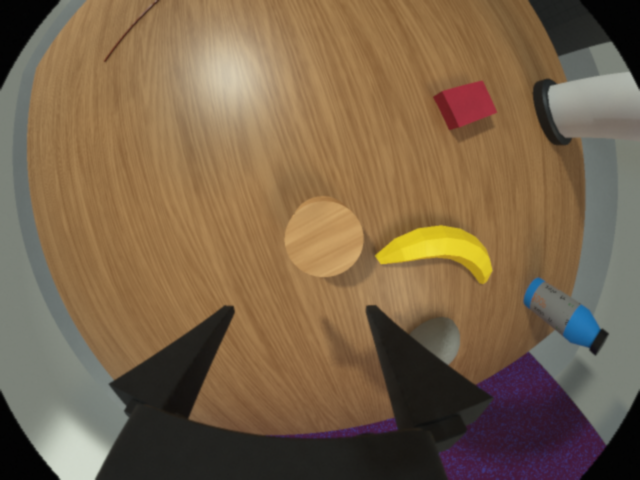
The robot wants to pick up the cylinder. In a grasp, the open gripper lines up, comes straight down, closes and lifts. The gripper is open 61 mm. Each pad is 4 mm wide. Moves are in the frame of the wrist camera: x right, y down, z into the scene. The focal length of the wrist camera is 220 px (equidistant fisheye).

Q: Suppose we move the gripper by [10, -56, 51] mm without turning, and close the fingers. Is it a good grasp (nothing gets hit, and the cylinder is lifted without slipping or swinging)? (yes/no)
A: no

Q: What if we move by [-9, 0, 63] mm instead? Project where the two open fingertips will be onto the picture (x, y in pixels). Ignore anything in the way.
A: [254, 282] and [336, 282]

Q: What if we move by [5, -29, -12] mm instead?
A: [232, 247] and [387, 244]

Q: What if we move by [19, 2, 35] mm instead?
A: [285, 296] and [384, 292]

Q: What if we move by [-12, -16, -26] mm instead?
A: [179, 285] and [347, 288]

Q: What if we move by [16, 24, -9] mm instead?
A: [265, 365] and [399, 359]

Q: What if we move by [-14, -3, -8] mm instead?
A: [201, 304] and [337, 308]

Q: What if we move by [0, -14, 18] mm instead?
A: [245, 274] and [359, 273]

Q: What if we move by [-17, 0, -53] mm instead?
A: [128, 347] and [338, 378]
